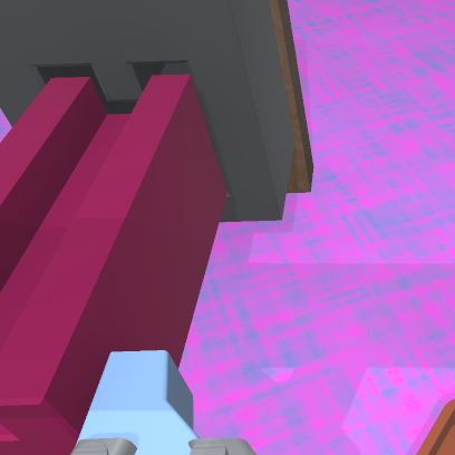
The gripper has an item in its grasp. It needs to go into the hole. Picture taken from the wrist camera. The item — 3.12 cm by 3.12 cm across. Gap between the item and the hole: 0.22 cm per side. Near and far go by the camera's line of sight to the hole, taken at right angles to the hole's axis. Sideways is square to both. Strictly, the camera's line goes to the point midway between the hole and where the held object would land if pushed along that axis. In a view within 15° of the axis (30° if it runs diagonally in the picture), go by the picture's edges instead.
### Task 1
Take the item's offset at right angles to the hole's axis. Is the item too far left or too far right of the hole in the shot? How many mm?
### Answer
Right, 1.8 mm
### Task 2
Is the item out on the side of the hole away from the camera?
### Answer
No
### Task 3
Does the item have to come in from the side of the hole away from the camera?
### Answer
No
